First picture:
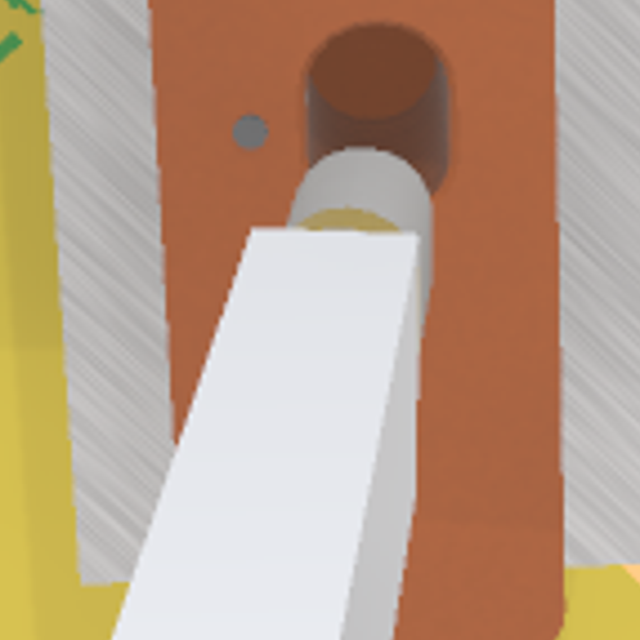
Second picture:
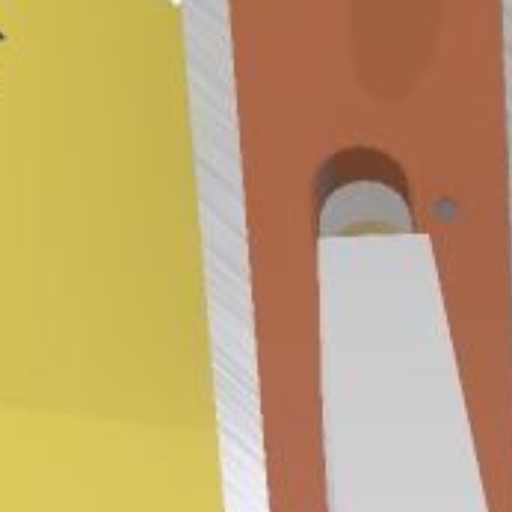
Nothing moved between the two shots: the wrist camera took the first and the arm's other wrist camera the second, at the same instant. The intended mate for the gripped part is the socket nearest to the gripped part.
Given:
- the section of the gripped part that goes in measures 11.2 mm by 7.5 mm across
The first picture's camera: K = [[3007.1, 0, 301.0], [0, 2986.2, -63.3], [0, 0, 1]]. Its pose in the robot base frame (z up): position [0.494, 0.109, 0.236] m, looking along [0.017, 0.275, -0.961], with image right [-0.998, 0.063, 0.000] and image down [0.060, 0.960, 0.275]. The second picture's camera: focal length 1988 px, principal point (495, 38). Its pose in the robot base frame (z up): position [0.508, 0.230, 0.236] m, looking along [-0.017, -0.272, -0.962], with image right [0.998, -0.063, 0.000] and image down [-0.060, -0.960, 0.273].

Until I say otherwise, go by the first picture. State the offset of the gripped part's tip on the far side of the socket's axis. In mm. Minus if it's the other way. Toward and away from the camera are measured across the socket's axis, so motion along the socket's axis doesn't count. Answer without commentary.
+2
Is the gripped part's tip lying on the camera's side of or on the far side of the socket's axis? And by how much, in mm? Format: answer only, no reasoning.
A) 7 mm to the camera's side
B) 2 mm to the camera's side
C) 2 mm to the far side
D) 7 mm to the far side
C
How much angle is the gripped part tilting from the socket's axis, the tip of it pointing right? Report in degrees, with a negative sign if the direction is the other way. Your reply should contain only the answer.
+6
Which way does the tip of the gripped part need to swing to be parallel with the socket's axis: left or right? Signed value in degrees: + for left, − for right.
+6
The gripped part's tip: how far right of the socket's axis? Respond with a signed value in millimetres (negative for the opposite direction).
-1
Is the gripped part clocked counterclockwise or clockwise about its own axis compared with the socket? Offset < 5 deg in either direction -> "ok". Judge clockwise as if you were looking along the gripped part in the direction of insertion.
ok
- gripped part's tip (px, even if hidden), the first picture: (368, 225)
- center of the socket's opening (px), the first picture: (378, 125)
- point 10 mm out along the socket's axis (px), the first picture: (382, 186)
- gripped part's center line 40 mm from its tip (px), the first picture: (284, 570)
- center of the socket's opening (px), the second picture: (362, 213)
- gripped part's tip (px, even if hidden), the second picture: (363, 232)
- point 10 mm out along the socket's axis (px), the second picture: (354, 256)
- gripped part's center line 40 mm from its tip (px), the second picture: (392, 460)
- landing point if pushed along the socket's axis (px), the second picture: (370, 190)
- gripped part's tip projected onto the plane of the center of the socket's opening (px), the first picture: (364, 161)
